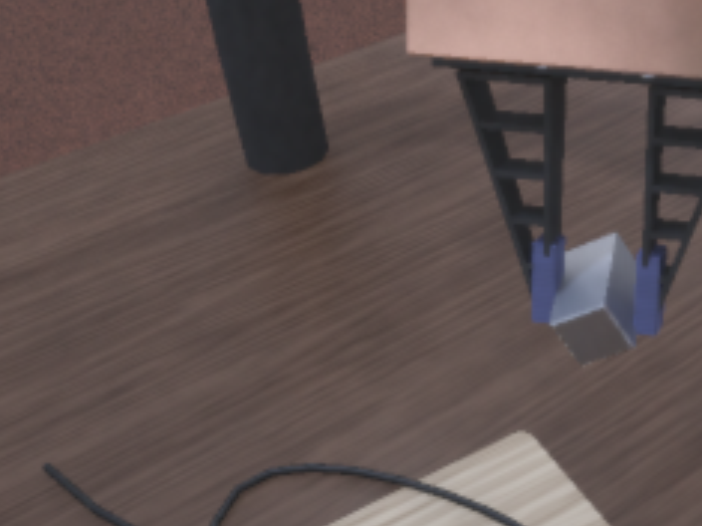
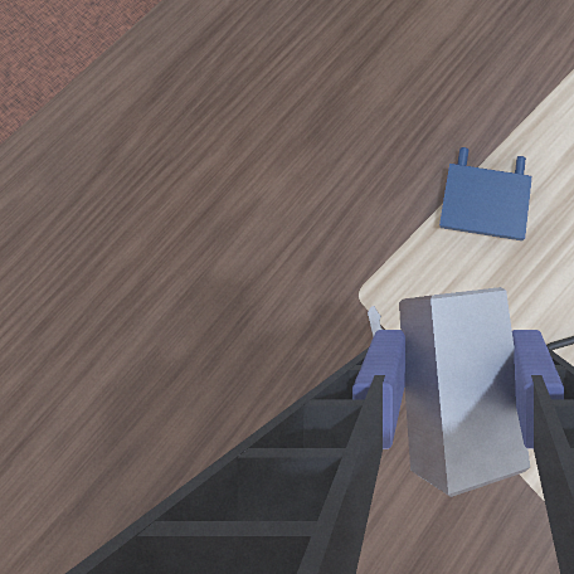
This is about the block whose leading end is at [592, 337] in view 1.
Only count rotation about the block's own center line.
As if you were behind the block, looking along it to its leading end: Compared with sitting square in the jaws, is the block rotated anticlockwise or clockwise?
clockwise
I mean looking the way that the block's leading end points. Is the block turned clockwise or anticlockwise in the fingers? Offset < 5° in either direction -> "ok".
clockwise
